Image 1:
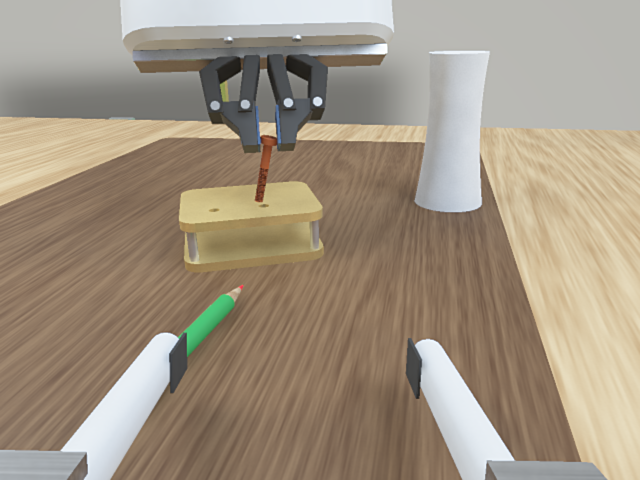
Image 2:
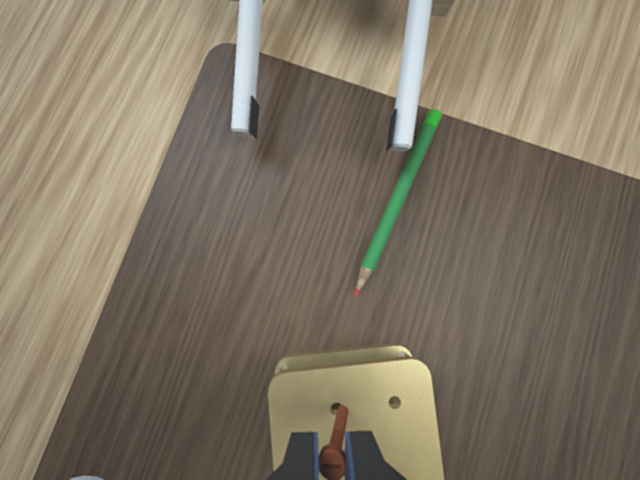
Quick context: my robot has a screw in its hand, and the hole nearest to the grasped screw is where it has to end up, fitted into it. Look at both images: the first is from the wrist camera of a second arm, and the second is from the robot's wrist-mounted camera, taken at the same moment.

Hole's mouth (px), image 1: [263, 205]
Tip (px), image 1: [258, 201]
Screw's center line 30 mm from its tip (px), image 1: [267, 148]
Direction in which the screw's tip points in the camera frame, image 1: [-0.20, 0.91, 0.36]
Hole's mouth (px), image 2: [336, 409]
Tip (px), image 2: [343, 410]
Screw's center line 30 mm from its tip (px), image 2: [333, 453]
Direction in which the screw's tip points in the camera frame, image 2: [0.20, 0.10, 0.98]
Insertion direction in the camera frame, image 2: [-0.02, 0.09, 1.00]
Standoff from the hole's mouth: 3 mm
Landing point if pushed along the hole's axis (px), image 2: [342, 407]
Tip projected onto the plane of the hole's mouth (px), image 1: [259, 206]
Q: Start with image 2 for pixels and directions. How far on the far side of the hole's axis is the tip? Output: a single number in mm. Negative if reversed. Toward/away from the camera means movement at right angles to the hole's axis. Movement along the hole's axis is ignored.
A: 0
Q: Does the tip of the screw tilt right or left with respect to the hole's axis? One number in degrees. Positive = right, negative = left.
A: 12
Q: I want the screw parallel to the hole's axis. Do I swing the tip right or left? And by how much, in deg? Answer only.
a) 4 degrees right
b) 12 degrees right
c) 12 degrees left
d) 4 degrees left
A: c
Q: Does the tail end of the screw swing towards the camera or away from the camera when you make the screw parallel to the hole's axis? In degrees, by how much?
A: Away, 3 degrees
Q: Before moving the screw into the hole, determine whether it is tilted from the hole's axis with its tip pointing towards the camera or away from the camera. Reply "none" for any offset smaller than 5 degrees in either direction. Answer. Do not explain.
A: none
